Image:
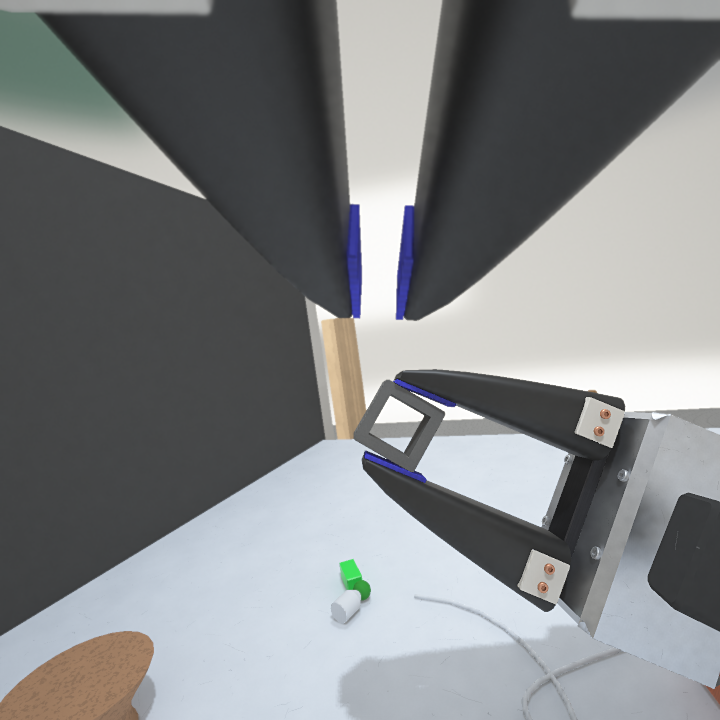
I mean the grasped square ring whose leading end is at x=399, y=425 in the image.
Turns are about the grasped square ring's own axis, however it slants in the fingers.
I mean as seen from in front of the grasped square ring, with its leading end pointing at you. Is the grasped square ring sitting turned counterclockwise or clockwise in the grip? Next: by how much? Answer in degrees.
clockwise, 7°

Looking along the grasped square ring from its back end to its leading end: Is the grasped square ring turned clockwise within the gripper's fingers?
no

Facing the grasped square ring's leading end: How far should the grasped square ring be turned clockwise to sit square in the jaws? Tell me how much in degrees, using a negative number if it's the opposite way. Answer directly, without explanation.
-7

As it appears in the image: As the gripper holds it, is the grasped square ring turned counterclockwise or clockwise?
clockwise
